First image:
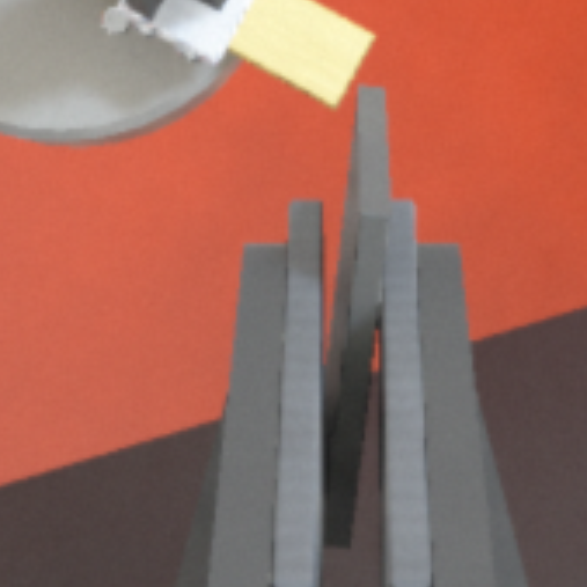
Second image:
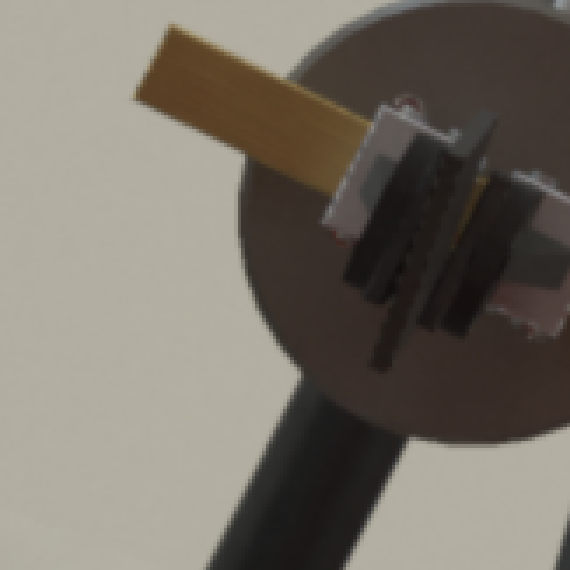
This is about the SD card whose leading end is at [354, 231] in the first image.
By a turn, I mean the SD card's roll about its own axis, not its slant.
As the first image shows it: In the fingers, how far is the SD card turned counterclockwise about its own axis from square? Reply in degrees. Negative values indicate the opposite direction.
-6
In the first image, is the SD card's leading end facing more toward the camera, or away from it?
away
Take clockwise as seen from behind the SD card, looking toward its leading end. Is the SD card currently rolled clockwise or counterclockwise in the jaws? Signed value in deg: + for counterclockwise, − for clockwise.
-6
